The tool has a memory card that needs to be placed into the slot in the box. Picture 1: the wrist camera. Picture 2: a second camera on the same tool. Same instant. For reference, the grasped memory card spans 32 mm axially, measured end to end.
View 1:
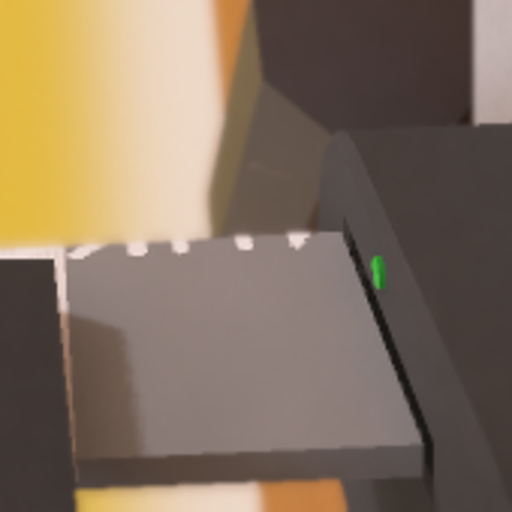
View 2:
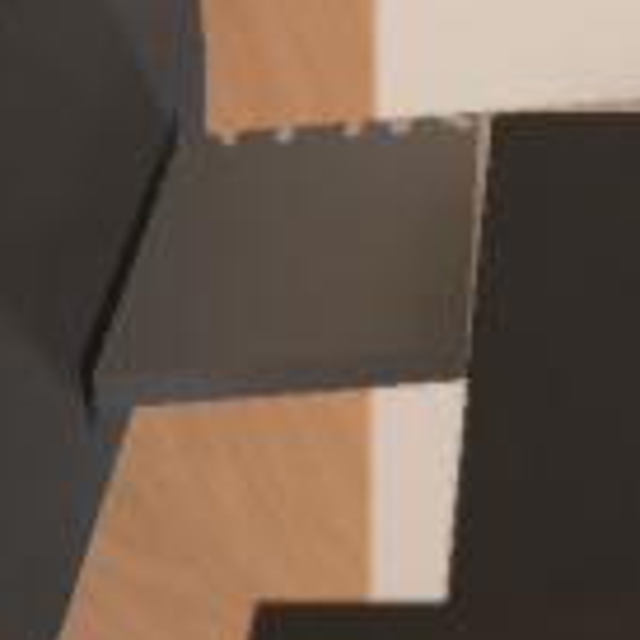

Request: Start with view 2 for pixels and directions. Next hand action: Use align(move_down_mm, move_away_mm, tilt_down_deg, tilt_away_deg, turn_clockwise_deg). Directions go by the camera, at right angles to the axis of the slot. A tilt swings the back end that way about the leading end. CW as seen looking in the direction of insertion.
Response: align(-0.4, 0.0, 0, 0, 0)
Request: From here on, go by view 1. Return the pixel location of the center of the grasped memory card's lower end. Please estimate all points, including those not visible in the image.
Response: [380, 340]
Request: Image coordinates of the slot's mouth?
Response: [382, 342]
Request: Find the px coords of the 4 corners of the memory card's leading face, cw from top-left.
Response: [343, 231], [426, 444], [426, 476], [344, 258]
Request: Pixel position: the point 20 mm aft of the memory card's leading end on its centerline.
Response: [67, 354]
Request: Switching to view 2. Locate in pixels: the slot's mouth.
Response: [138, 251]
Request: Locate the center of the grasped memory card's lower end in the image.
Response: [141, 257]
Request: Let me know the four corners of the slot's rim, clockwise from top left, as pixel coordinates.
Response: [176, 114], [182, 161], [90, 422], [82, 366]
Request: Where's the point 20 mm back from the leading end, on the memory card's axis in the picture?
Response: [477, 231]
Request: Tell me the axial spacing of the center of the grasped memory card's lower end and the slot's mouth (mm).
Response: 0.2 mm
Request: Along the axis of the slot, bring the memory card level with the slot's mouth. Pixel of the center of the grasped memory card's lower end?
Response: [138, 258]
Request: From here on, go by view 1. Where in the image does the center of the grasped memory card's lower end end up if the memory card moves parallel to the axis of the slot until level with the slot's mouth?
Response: [383, 340]
